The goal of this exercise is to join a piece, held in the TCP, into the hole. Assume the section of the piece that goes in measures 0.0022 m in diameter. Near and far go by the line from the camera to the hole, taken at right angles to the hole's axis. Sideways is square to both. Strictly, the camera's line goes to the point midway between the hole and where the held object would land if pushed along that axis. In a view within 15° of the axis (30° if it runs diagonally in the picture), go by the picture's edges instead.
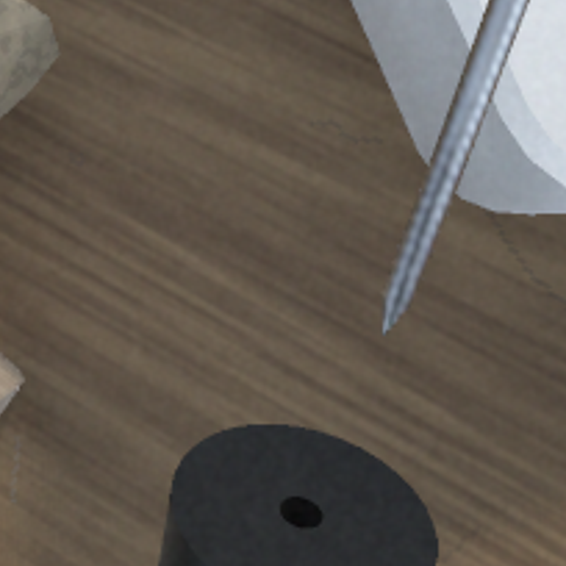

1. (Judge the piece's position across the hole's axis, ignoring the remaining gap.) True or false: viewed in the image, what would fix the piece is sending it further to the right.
False

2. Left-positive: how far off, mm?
-2 mm

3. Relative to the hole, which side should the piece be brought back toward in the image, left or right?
Left

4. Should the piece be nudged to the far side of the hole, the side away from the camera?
No

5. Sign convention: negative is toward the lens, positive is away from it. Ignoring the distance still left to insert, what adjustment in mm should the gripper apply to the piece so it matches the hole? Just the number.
-20

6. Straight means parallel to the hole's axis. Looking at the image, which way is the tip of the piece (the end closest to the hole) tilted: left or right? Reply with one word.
left
